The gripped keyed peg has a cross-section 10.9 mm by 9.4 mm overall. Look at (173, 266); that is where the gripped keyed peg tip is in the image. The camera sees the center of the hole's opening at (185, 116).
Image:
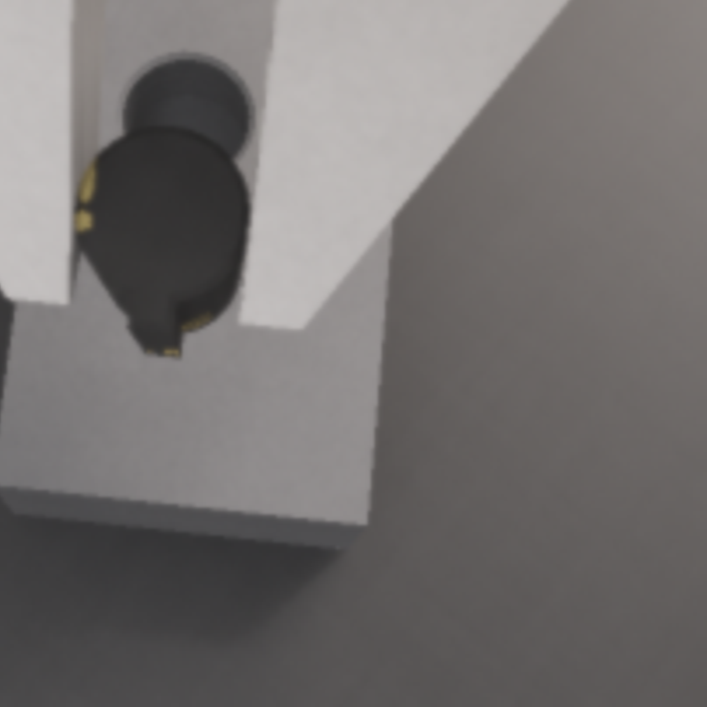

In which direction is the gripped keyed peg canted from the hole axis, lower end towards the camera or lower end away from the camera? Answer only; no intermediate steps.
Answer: Away
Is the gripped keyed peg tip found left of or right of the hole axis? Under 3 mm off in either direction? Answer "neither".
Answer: neither
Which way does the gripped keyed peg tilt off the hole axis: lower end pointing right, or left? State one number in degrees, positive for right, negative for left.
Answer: 0.7
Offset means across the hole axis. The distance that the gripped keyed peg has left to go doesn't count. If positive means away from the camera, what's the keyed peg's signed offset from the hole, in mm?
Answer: -16 mm
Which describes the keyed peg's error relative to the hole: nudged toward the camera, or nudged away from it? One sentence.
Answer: It's nudged toward the camera.
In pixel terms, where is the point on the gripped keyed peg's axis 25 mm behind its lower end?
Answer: (163, 218)
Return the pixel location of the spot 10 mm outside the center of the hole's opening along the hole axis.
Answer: (185, 70)
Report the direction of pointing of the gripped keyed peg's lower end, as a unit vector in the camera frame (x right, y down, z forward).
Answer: [0.00, 0.11, 0.99]
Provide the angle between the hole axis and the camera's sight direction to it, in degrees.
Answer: 20.1 degrees
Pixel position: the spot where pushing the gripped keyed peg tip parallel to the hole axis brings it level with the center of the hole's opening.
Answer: (175, 319)
